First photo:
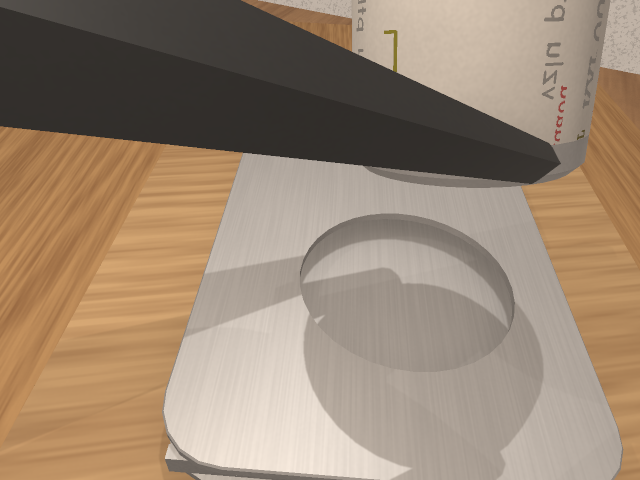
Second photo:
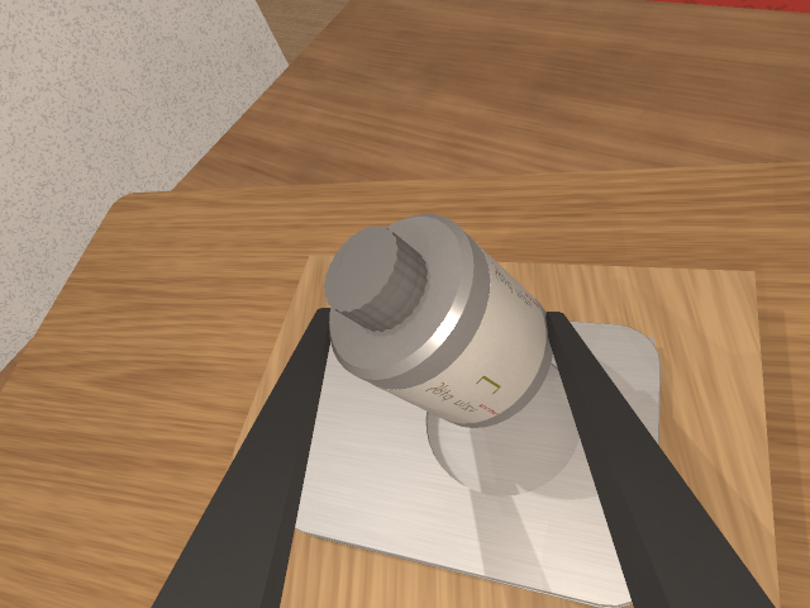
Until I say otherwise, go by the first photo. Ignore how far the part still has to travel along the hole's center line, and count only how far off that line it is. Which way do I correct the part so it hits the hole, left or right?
left
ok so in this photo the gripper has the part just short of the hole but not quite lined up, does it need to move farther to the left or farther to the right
farther to the left
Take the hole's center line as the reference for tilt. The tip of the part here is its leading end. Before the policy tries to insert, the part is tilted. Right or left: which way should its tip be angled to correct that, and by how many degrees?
Left, 11 degrees
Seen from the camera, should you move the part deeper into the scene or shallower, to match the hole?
Shallower
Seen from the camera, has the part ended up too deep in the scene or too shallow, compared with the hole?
Too deep
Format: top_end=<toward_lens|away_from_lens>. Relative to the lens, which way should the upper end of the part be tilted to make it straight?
top_end=toward_lens
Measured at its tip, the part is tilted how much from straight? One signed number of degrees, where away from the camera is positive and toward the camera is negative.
-19°
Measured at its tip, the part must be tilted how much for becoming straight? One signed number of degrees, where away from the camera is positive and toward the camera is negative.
+19°
